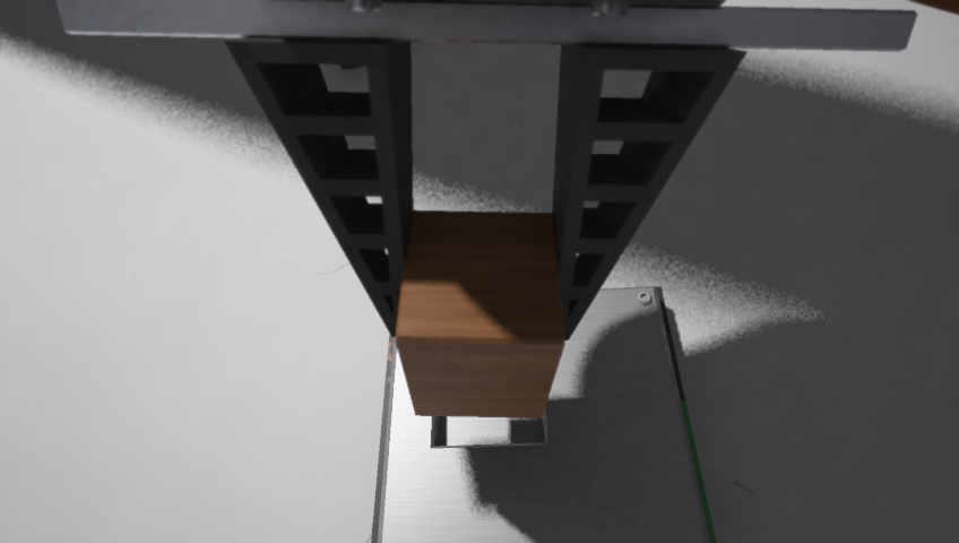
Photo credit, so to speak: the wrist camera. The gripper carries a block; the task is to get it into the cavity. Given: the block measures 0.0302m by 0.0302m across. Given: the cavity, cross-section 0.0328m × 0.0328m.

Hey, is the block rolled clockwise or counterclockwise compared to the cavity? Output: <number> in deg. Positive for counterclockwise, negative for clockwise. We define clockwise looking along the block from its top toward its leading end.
-1.5

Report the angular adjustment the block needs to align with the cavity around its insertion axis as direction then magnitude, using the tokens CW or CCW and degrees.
CCW 1.5

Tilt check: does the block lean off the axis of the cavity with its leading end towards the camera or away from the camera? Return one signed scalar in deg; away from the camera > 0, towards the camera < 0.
-0.2

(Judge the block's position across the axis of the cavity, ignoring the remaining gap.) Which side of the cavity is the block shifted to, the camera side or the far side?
The camera side, 4 mm.

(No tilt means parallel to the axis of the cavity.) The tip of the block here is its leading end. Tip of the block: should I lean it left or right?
Right.

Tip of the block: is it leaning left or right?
Left.

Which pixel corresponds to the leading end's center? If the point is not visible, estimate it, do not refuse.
(479, 360)

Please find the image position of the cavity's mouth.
(488, 389)

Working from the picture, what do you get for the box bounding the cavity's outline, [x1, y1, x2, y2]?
[433, 339, 545, 445]

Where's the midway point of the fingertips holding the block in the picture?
(480, 329)

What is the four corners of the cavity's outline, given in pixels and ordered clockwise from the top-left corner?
(437, 343), (537, 339), (545, 441), (433, 445)

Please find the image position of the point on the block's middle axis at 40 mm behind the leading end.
(481, 274)

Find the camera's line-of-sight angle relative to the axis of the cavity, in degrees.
20.2 deg

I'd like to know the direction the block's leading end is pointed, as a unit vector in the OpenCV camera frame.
[-0.01, 0.55, 0.84]

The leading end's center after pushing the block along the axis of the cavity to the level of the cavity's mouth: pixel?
(488, 401)

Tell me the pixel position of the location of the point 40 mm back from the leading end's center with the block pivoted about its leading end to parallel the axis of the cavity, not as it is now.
(461, 279)
